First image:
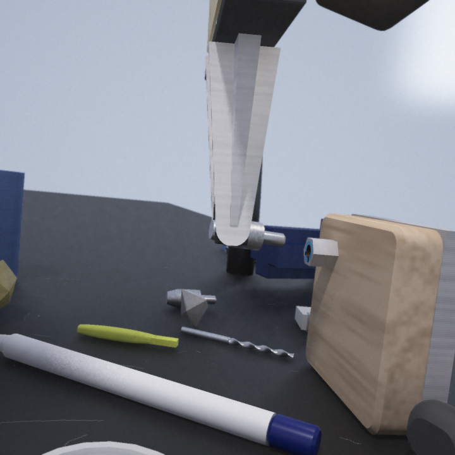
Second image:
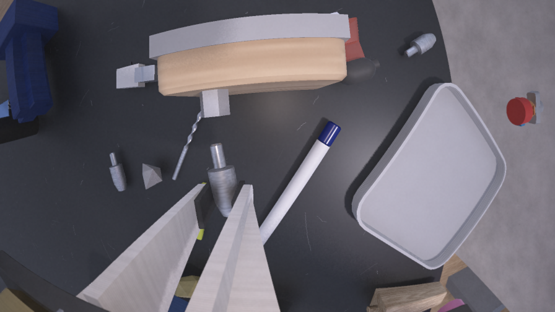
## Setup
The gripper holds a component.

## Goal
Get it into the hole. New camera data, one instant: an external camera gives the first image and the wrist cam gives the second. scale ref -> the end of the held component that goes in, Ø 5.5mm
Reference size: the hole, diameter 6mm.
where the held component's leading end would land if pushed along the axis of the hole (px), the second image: (212, 116)

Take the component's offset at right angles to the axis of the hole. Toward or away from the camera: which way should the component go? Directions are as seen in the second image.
Away from the camera
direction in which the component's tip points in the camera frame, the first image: [0.95, 0.15, 0.26]
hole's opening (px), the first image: (308, 251)
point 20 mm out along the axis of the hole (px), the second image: (220, 160)
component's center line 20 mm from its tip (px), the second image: (224, 188)

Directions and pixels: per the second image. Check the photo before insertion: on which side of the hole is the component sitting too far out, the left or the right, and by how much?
The left, 1.2 mm
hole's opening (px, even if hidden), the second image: (215, 115)
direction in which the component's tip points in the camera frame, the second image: [-0.16, -0.97, -0.17]
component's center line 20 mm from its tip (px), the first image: (238, 233)

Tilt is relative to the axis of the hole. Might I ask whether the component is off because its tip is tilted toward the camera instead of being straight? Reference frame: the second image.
No
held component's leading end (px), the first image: (283, 240)
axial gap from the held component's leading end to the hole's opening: 11.5 mm
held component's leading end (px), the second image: (215, 143)
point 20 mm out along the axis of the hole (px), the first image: (263, 247)

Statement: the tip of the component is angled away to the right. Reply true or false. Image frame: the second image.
false

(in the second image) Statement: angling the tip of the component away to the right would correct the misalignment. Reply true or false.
true
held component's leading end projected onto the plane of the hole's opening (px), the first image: (309, 242)
